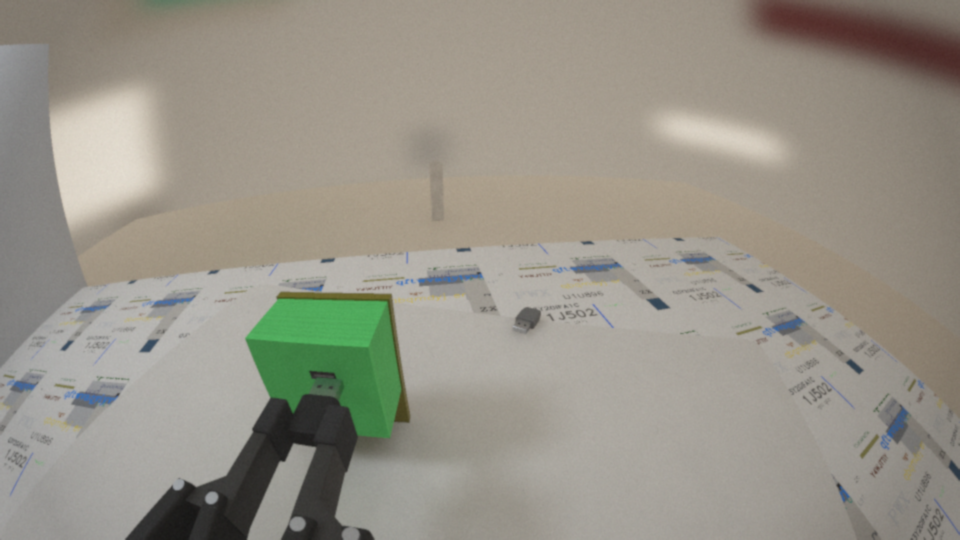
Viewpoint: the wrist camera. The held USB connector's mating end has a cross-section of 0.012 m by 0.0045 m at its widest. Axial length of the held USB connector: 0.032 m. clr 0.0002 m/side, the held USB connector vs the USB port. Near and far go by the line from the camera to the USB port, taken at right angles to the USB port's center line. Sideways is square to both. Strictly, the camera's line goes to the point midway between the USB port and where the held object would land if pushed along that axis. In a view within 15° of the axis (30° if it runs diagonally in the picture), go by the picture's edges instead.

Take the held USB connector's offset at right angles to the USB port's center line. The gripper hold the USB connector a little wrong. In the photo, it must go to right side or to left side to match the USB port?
Left side
